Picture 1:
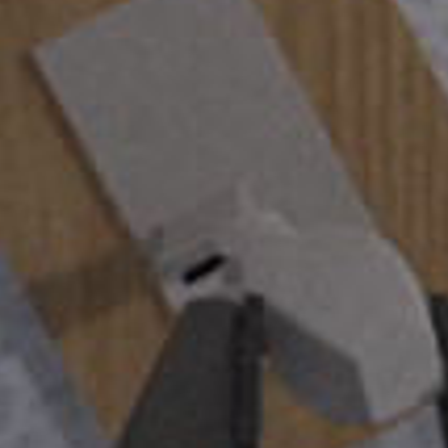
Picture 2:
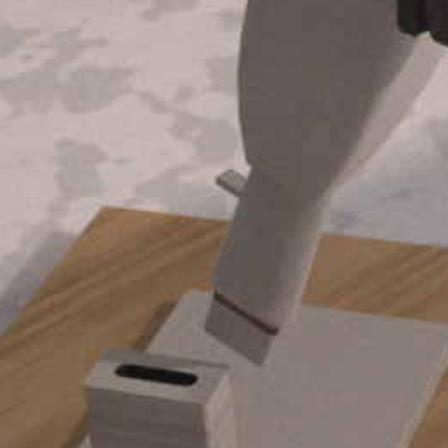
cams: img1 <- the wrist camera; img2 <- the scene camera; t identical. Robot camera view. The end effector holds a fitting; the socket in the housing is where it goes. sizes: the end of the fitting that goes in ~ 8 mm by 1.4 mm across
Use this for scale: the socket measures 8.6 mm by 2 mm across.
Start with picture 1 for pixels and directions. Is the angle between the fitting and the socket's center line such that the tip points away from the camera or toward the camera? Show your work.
Tip at [236, 221]
50 mm back along its center line: [356, 333]
If it were straight, that would be at [223, 433]
The difference has a component of 91.8 px toward the camera
At about 9.12 px/mm, that's 91.8 / 9.12 = 10.1 mm
Its back end leans asin(10.1 / 50) = 12° that way, so its tip points away from the camera
=> Away
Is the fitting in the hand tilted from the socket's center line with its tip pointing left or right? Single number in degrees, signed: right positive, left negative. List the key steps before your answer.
Tip at [236, 221]
50 mm back along its center line: [356, 333]
If it were straight, that would be at [223, 433]
The difference has a component of 125.9 px right
At about 9.08 px/mm, that's 125.9 / 9.08 = 13.9 mm
Its back end leans asin(13.9 / 50) = 16° that way, so its tip points left
=> -16
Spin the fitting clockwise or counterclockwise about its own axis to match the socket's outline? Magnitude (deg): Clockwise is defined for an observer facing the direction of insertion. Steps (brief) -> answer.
Across its tip, its midline runs from [211, 232] to [261, 211]
Matched to the socket, that would run from [214, 238] to [259, 205]
So it's rolled about 14° clockwise
=> Counterclockwise, 14°
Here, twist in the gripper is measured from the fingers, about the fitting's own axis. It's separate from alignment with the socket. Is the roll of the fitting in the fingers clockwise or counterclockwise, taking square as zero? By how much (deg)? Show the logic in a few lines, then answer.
Across its tip, its midline runs from [211, 232] to [261, 211]
Square in the fingers, that would run from [210, 223] to [262, 219]
So it's rolled about 17° counterclockwise
=> Counterclockwise, 17°
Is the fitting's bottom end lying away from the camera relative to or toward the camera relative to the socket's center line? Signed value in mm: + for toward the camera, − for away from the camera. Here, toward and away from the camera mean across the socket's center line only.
+7.6
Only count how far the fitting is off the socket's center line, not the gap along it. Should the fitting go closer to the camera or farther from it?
Farther
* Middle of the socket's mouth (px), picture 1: [209, 266]
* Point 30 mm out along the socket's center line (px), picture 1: [197, 385]
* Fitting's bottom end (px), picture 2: [234, 346]
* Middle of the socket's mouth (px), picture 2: [155, 375]
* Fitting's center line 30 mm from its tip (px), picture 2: [317, 109]
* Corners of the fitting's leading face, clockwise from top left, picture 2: [200, 328], [208, 323], [268, 363], [261, 369]
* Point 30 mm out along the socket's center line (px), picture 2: [127, 115]
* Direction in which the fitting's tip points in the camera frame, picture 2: [-0.23, 0.76, 0.60]
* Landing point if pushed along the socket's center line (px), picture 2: [235, 360]
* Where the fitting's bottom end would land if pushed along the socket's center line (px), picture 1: [237, 216]
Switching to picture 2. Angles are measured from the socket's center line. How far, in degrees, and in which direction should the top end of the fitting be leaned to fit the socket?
19° to the left
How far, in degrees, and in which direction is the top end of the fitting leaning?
19° to the right
